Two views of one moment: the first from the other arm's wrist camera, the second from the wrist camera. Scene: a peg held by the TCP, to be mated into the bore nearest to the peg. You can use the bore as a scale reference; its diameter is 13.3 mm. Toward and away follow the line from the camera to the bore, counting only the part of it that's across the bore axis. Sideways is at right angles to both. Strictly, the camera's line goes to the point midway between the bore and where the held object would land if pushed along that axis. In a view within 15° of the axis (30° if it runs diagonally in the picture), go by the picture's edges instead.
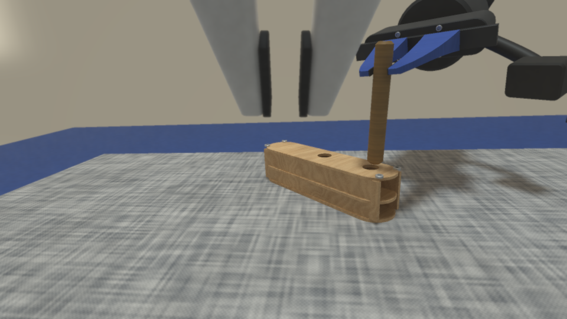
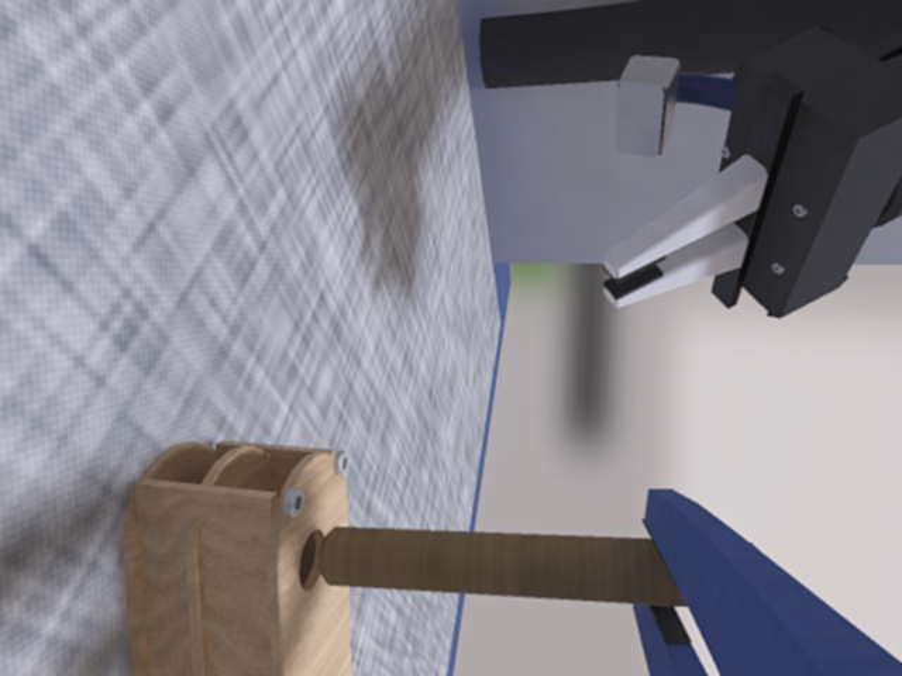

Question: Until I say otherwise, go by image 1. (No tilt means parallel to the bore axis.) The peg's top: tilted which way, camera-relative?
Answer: Toward the camera.
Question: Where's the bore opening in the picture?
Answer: (370, 167)
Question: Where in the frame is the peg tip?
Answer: (374, 162)
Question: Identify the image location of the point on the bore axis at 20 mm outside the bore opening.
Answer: (371, 143)
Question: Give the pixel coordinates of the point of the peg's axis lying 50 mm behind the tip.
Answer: (380, 99)
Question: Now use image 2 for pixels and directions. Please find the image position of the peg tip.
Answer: (325, 555)
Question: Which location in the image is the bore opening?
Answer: (312, 559)
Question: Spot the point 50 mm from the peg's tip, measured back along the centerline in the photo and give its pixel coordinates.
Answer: (553, 566)
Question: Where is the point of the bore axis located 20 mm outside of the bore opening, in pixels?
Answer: (396, 570)
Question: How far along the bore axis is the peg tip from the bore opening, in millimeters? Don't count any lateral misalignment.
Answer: 4.0 mm
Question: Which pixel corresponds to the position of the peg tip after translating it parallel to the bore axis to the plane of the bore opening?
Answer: (309, 552)
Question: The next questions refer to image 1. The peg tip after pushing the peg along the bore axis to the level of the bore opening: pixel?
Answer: (374, 167)
